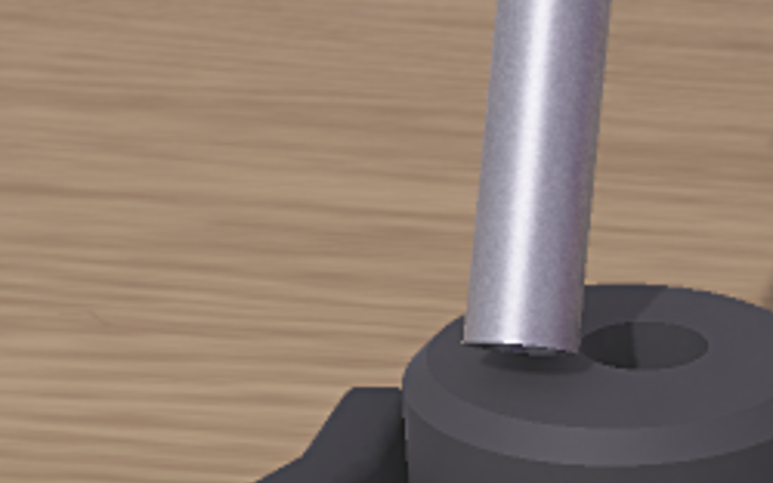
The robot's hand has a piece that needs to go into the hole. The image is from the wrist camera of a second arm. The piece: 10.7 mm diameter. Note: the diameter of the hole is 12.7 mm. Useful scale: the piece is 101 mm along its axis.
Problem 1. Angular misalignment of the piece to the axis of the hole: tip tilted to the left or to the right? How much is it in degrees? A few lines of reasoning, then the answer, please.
Tip at (520, 349)
20 mm back along its center line: (541, 138)
If it were straight, that would be at (512, 138)
The difference has a component of 25.4 px to the right
At about 11.06 px/mm, that's 25.4 / 11.06 = 2.3 mm
Its back end leans asin(2.3 / 20) = 7° that way, so its tip points to the left
Final answer: left, 7 deg

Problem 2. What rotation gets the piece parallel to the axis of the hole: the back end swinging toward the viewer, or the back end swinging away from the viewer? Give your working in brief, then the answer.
If it were straight, the piece would be seen about 68° from end-on
It's seen about 95° from end-on
Its back end leans 95 - 68 = 27° away from the viewer, so its tip points toward the viewer
Final answer: toward

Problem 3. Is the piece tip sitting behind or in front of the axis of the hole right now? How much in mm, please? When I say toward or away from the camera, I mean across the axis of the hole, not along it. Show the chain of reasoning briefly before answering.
Tip at (520, 349), hole at (644, 344)
Gap along the axis ≈ 2.7 mm
Pushed straight in, it lands at (521, 375)
Its miss has a component of 28.3 px toward the viewer
Scale that way ≈ 3.99 px/mm
Offset = 28.3 / 3.99 = 7.1 mm
Final answer: in front, 7.1 mm
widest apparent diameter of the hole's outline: 129 px
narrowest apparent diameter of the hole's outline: 48 px
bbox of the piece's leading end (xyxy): [463, 341, 577, 356]
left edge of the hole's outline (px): (579, 346)
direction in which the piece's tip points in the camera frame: [-0.09, 0.99, -0.07]
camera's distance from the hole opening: 15.8 cm
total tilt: 28 deg
